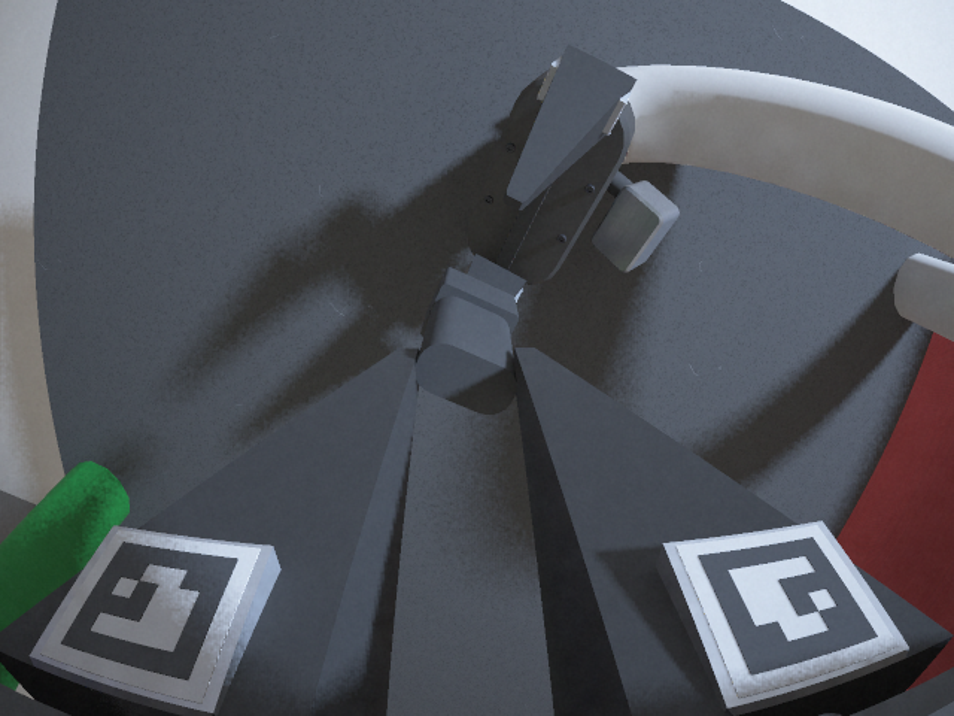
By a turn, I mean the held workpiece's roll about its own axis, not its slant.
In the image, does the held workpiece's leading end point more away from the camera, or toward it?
away

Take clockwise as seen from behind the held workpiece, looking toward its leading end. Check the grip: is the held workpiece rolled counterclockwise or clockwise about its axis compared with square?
clockwise

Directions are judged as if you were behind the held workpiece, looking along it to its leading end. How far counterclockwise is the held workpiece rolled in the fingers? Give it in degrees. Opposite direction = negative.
-25
